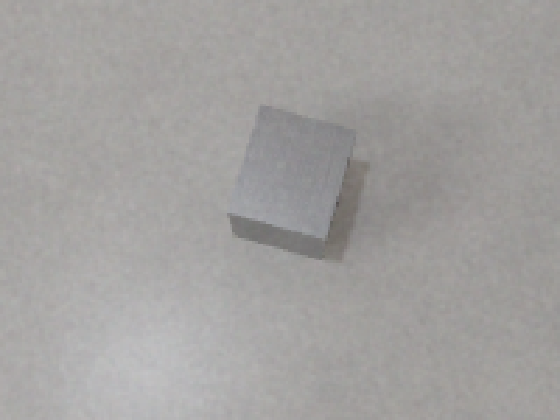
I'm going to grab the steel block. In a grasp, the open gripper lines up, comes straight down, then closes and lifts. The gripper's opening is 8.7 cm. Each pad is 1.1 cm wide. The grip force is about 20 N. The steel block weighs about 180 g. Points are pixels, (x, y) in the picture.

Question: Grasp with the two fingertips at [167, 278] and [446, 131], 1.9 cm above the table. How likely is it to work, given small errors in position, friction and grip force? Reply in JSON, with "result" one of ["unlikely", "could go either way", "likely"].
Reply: {"result": "could go either way"}
